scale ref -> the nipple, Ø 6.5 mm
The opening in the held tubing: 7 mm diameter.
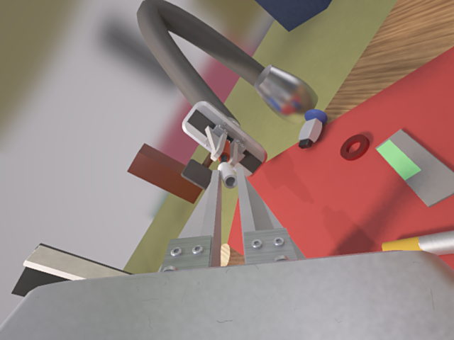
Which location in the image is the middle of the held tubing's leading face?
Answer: (224, 168)

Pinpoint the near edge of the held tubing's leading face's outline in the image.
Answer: (225, 162)

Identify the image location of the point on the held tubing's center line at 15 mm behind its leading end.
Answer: (227, 174)

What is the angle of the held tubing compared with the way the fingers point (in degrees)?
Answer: 11.0

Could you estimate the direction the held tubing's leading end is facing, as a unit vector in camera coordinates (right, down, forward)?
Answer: [-0.15, -0.32, 0.94]

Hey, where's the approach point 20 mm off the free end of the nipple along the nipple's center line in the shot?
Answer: (222, 172)

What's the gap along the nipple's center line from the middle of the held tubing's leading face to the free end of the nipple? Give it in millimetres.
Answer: Can't tell exactly from this far: about 13 to 34 mm. A closer look would settle it.

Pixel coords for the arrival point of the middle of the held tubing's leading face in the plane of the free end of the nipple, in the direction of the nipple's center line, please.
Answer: (225, 161)

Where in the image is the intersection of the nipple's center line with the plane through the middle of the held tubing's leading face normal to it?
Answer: (222, 172)

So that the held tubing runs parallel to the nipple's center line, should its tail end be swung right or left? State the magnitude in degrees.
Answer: 9.6° left

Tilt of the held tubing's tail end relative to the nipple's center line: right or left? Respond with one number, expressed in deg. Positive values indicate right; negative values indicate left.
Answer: 9.6

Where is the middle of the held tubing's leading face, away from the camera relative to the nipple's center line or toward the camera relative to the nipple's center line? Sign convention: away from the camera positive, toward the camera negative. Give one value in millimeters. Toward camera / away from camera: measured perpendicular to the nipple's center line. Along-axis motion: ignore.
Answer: -4

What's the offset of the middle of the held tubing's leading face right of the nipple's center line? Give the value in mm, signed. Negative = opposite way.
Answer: 1

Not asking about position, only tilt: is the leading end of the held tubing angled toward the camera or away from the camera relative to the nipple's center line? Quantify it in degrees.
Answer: 0.7° toward
